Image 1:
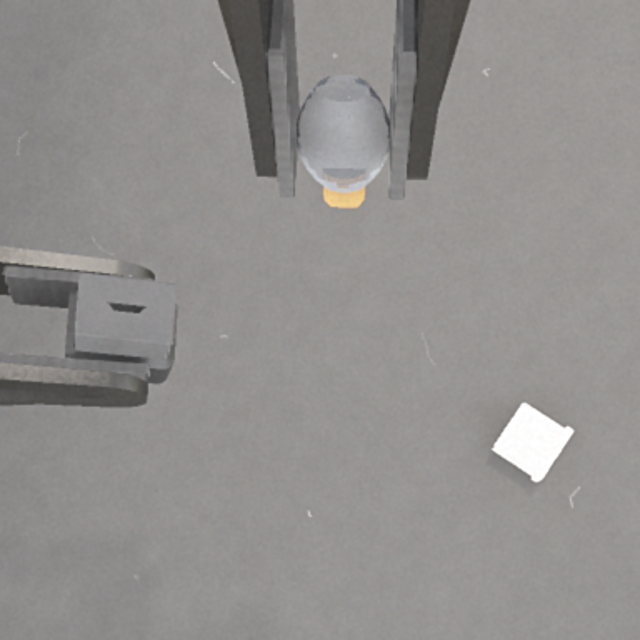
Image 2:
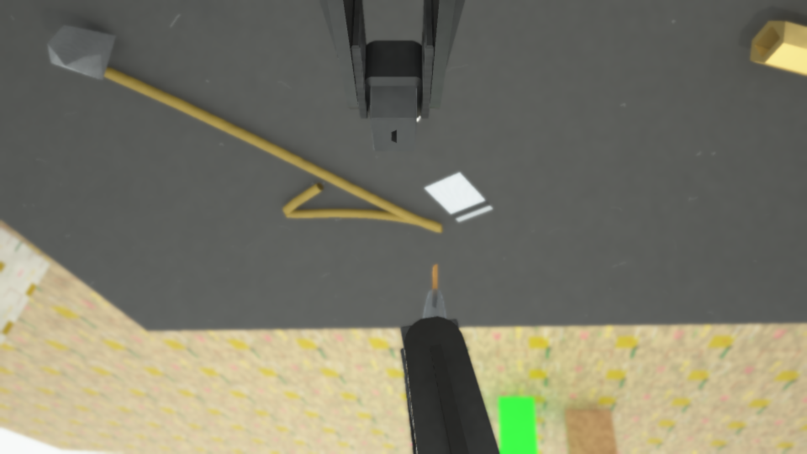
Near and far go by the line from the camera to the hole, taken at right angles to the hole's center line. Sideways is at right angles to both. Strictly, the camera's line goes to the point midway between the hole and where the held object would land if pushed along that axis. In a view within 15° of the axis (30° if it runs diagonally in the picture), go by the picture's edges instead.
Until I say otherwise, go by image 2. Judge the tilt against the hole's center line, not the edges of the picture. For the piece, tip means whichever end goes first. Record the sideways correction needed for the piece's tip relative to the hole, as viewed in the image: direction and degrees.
Left, 2°
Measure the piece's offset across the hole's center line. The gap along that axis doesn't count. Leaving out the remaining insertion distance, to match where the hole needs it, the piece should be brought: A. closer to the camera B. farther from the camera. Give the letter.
A
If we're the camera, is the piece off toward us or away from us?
away from us
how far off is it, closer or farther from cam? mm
farther, 33.0 mm
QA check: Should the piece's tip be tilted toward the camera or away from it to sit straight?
The tip should be tilted 16° toward the camera.
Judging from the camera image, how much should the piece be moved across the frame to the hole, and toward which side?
11.4 mm toward the left
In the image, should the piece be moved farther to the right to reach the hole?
No
